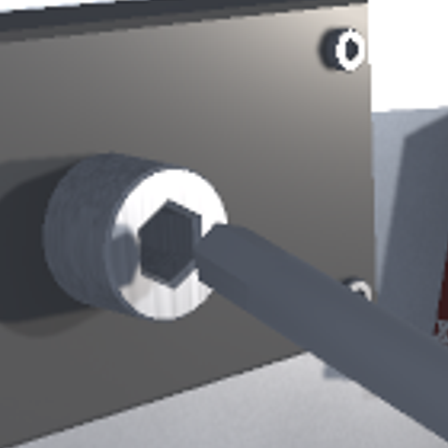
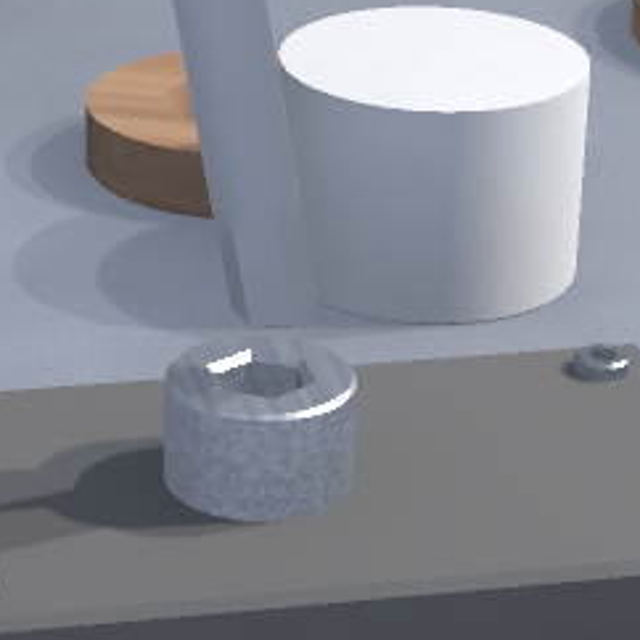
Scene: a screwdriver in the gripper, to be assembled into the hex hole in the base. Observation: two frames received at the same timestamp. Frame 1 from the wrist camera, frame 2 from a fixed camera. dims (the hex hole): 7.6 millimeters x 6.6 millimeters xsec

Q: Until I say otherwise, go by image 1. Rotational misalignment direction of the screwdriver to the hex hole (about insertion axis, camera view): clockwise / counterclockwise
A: counterclockwise
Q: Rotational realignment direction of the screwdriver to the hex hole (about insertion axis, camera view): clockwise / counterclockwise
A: clockwise
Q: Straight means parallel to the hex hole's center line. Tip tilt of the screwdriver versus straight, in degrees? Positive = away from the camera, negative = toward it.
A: +8°
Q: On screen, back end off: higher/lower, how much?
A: Lower, 12°
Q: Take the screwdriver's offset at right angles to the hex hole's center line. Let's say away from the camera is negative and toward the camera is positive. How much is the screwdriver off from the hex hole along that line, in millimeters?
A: -0.9 mm
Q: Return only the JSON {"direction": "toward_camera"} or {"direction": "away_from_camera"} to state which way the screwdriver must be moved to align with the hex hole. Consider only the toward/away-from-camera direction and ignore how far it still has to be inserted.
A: {"direction": "toward_camera"}
